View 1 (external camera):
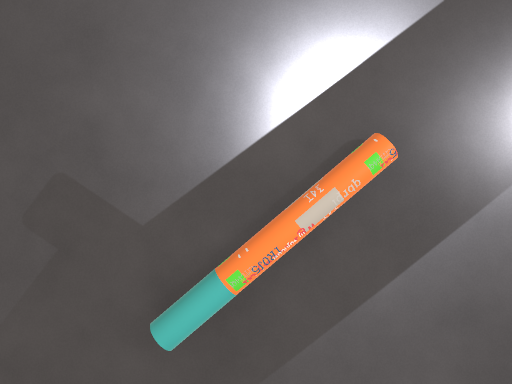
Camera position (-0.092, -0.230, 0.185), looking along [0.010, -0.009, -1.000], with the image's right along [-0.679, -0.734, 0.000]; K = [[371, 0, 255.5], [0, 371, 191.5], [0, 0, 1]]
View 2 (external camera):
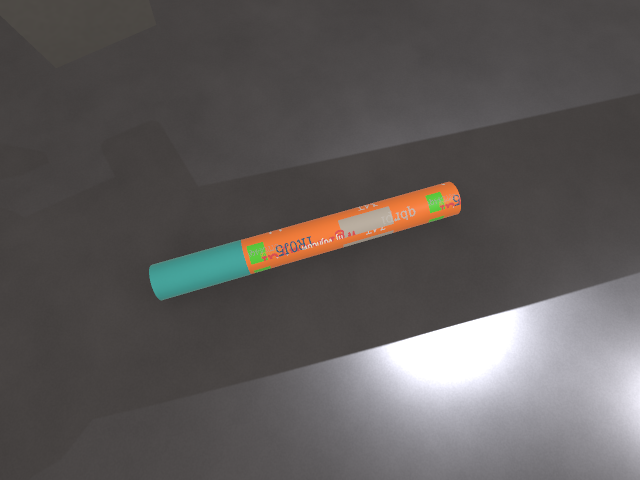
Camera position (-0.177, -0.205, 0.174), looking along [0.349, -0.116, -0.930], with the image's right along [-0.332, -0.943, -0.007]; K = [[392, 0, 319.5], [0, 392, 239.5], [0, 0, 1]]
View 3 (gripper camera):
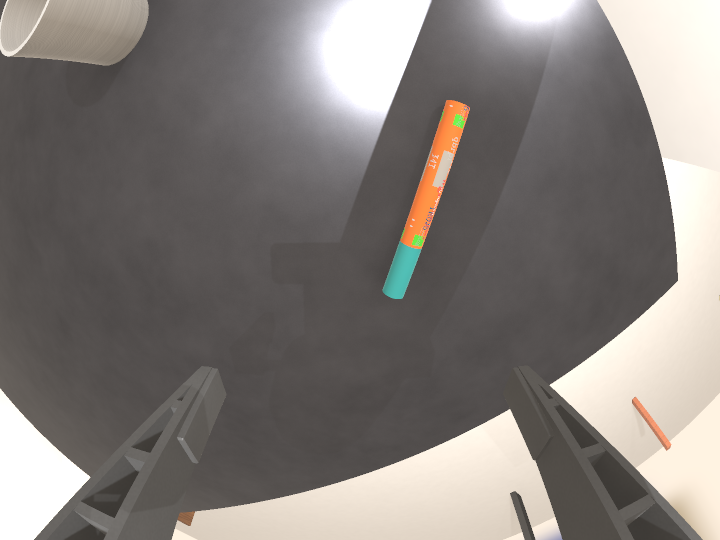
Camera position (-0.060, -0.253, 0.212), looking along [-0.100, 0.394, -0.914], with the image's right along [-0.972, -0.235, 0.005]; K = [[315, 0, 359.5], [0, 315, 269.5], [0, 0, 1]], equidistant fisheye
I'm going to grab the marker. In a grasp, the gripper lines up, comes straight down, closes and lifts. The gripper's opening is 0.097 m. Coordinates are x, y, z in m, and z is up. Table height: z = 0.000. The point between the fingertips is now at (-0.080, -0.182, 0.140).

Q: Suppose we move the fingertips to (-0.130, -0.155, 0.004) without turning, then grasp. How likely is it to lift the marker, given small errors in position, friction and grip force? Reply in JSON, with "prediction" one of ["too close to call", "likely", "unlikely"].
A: {"prediction": "likely"}

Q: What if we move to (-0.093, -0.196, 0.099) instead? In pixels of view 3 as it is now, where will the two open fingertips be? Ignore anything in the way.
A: (286, 296) and (510, 295)

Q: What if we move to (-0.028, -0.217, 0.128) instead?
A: (108, 243) and (389, 237)

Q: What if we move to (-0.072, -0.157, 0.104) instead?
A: (232, 362) and (439, 365)

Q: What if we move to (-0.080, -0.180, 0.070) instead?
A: (269, 290) and (454, 291)
